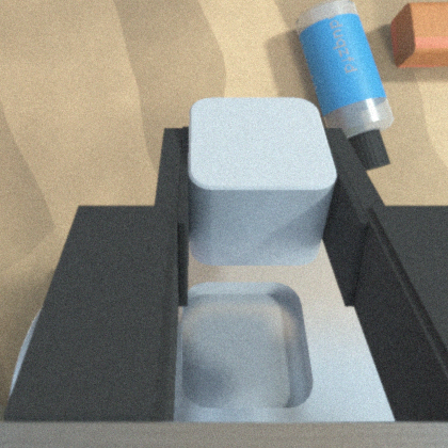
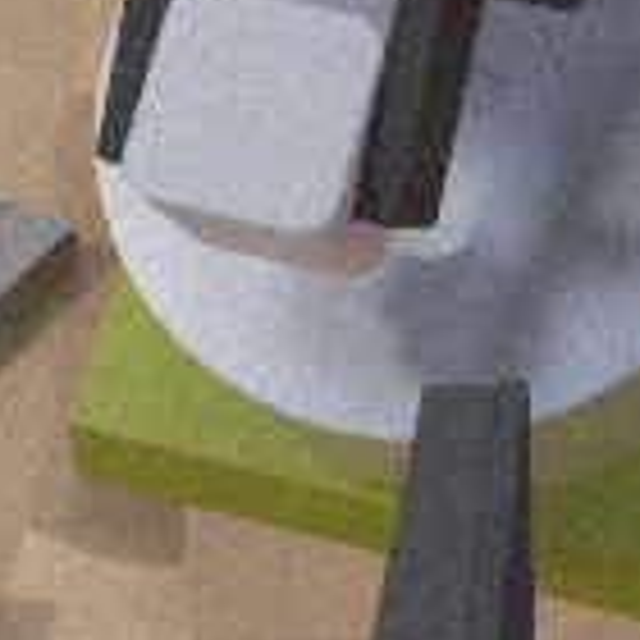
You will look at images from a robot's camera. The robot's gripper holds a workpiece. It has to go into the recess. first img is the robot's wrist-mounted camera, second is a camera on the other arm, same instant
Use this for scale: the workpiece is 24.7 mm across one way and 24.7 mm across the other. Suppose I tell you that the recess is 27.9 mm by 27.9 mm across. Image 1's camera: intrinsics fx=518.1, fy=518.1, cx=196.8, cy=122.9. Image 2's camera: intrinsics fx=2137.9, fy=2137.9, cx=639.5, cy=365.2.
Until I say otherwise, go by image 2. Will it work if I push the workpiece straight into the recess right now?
Not yet. Swing the workpiece's tail end 5° up in the image, pivoting on its leading end. Shift the workpiece 3.9 mm right and 12.9 mm up in the image. Then push it straight in.
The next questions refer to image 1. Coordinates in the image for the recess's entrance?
(244, 339)
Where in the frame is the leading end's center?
(250, 215)
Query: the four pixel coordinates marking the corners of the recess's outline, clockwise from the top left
(182, 282), (298, 282), (317, 407), (180, 408)
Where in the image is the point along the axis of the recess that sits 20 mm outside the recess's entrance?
(250, 296)
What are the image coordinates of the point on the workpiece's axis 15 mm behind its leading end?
(255, 162)
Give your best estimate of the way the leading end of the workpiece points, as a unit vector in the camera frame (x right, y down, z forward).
[0.00, 0.77, 0.63]
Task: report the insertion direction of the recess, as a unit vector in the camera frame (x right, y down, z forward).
[0.00, 0.71, 0.70]
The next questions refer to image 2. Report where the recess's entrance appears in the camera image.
(392, 143)
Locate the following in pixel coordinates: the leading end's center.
(305, 161)
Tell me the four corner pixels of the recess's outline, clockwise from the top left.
(322, 24), (524, 68), (464, 267), (258, 219)
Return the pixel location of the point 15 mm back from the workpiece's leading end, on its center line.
(268, 122)
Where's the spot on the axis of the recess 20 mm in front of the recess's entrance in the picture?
(357, 82)
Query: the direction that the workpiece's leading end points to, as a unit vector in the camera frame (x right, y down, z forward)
[0.12, 0.18, 0.98]
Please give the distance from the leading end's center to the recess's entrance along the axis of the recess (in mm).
28.0
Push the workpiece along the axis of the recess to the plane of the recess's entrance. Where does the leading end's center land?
(359, 239)
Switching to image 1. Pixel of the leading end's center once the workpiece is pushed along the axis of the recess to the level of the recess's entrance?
(242, 283)
